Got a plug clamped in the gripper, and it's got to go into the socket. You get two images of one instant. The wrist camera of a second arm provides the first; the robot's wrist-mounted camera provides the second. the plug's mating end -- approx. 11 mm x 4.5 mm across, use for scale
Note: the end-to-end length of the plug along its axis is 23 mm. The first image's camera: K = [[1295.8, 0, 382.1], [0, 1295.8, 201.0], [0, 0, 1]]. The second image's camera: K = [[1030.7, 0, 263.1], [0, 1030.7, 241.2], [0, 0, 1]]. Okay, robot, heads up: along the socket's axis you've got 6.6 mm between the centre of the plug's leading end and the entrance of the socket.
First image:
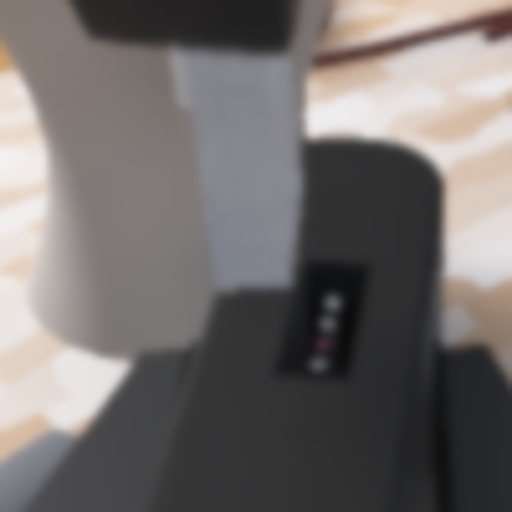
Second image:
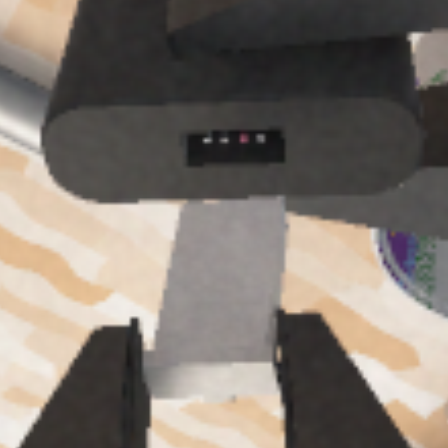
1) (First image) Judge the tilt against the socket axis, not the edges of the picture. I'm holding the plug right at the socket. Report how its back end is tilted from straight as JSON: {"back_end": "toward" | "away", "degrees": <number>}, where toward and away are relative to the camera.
{"back_end": "away", "degrees": 4}

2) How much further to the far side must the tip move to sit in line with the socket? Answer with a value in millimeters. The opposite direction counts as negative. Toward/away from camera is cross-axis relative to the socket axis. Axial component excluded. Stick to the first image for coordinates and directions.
-0.6

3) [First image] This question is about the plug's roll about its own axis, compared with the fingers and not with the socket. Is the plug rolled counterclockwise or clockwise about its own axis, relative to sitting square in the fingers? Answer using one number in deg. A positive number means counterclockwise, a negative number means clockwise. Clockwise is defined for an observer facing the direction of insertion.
7

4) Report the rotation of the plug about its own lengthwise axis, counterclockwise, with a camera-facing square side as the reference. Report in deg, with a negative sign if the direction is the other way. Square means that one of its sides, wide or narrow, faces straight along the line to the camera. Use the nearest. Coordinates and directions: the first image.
-9

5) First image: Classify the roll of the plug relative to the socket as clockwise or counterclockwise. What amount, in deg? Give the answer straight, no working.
6° counterclockwise

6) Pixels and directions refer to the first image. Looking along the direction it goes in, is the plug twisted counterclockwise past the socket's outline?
Yes.
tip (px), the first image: (261, 237)
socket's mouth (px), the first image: (324, 316)
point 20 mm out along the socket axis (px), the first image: (309, 58)
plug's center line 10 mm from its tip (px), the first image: (245, 99)
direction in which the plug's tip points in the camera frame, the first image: [0.04, 0.83, 0.55]
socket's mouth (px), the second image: (233, 148)
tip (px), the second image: (235, 212)
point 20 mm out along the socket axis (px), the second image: (225, 275)
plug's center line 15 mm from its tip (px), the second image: (219, 318)
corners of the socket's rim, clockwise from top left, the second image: (180, 132), (283, 128), (285, 163), (184, 166)
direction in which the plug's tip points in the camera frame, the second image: [0.08, -0.71, 0.70]
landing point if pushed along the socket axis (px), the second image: (237, 174)
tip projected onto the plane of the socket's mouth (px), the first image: (269, 315)

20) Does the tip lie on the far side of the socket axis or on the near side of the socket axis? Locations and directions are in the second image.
far side

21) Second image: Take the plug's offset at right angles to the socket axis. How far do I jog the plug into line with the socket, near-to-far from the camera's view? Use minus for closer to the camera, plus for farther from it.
-3.7 mm

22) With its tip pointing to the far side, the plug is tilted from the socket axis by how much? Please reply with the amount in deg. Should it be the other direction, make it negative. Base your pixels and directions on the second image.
-2
